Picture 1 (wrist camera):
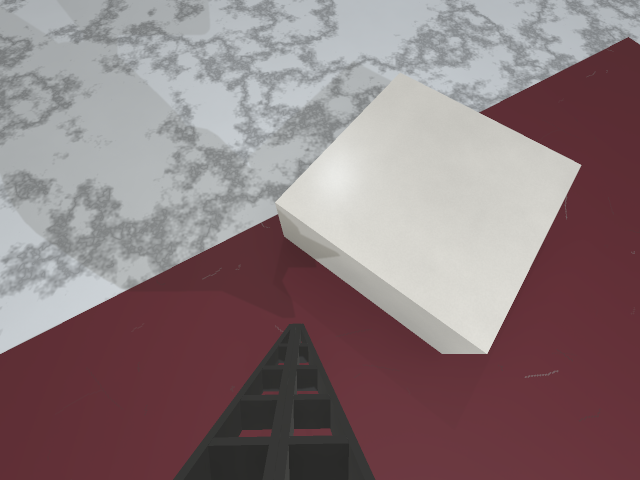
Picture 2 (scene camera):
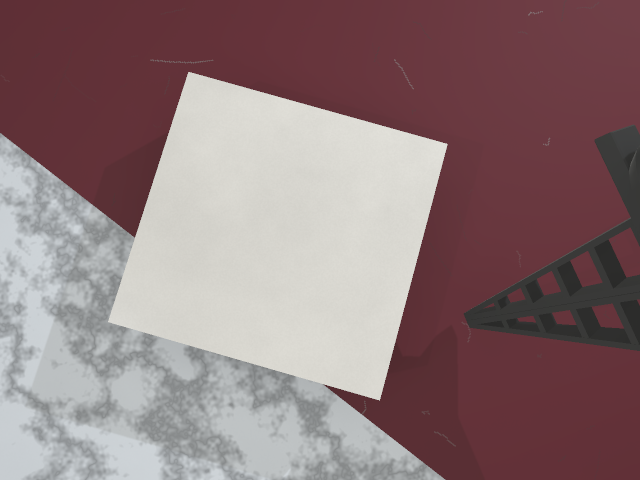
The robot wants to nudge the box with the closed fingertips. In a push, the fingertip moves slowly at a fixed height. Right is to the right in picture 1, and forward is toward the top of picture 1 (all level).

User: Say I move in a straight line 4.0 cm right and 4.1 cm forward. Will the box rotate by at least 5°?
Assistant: No

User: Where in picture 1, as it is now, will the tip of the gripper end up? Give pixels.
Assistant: (367, 256)
